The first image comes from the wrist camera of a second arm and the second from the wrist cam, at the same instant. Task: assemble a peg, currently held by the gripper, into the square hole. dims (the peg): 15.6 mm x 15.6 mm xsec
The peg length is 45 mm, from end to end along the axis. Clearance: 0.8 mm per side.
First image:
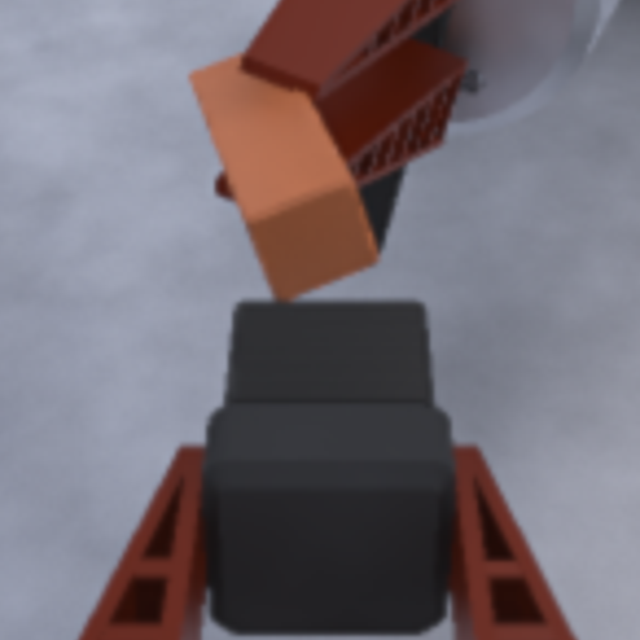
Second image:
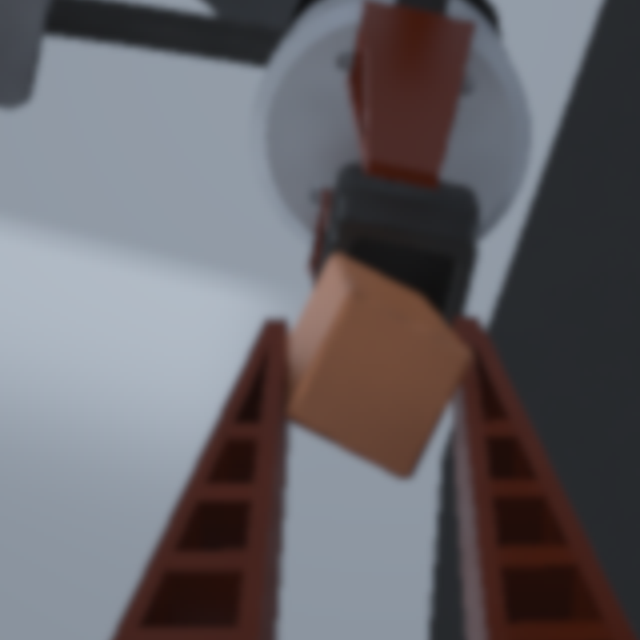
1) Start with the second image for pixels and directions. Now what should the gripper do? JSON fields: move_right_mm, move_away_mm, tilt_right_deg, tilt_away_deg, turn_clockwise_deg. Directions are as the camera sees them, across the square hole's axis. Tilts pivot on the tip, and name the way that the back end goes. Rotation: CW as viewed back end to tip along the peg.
{"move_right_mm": 5.7, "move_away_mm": 3.0, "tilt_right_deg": -5, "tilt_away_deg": 15, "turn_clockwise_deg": -16}

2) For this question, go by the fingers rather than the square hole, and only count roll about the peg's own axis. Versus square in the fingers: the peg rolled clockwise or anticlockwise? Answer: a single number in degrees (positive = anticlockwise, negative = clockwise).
-28
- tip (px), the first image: (314, 244)
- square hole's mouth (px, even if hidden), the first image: (329, 372)
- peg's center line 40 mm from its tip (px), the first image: (253, 108)
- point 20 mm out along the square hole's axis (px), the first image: (330, 272)
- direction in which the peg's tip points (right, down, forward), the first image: [0.27, 0.44, -0.85]
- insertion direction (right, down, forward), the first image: [0.01, 0.50, -0.87]
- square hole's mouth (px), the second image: (394, 298)
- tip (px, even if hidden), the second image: (355, 324)
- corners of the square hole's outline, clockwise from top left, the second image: (353, 237), (458, 259), (435, 359), (331, 338)
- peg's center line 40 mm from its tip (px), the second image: (376, 376)
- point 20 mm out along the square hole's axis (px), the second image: (393, 351)
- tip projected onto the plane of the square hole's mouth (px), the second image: (360, 278)
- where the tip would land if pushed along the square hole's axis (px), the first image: (312, 333)

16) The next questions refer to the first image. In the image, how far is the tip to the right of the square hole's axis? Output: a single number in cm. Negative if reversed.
-0.22

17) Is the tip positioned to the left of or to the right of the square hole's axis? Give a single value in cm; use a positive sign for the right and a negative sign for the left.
-0.22

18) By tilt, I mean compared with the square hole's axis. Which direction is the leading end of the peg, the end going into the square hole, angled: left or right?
right

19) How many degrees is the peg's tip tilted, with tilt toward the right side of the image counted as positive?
15°
